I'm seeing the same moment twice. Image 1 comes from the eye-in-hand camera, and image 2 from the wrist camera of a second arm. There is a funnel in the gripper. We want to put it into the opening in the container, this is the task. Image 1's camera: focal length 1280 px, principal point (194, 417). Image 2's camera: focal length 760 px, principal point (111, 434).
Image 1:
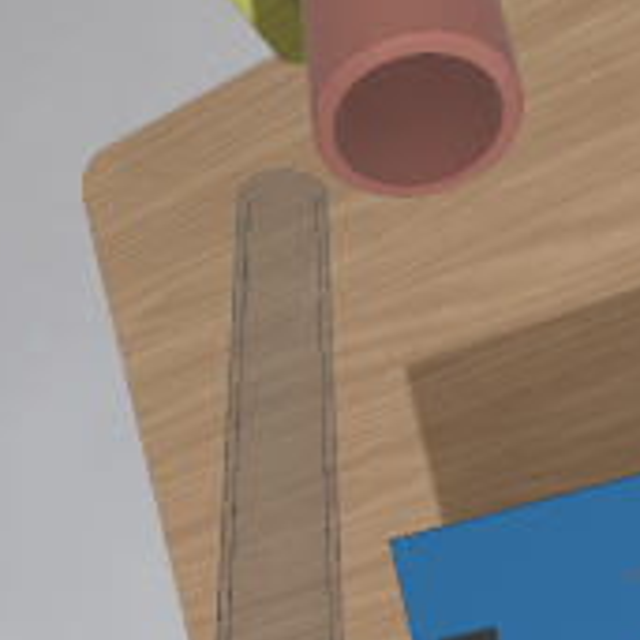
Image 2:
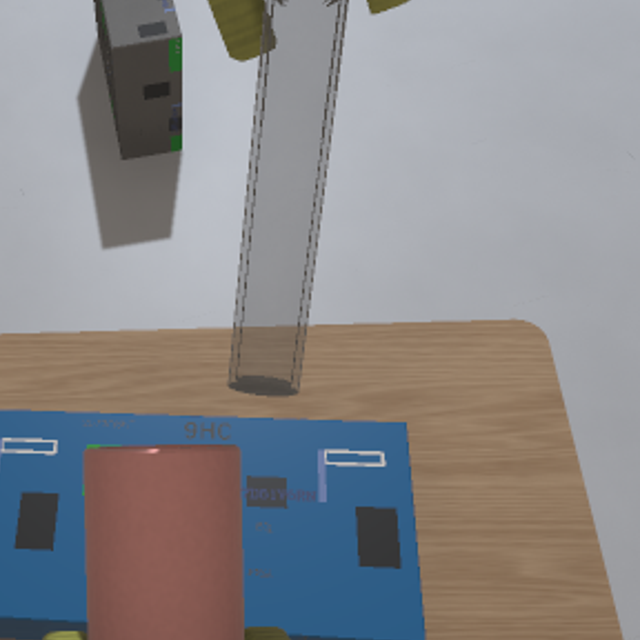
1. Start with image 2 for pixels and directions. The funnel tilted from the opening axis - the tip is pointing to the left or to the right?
left
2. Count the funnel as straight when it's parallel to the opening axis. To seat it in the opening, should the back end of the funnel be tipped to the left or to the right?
left
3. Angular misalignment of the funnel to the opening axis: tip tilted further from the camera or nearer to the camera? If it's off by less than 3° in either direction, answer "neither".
nearer
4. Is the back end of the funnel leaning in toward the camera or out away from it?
away
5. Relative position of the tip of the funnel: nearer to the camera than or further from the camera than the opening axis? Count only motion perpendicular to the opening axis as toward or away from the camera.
nearer
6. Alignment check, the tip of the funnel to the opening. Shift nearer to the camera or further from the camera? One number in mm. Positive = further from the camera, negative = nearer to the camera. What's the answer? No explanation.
+4.0
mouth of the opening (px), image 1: (417, 123)
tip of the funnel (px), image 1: (282, 195)
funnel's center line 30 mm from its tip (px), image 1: (280, 525)
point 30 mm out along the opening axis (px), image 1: (464, 396)
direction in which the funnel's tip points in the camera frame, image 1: [0.04, -0.90, 0.44]
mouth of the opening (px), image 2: (161, 446)
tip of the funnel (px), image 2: (262, 389)
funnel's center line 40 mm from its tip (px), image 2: (301, 48)
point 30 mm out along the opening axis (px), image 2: (154, 187)
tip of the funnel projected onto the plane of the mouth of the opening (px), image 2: (264, 445)
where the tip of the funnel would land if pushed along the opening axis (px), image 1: (278, 147)
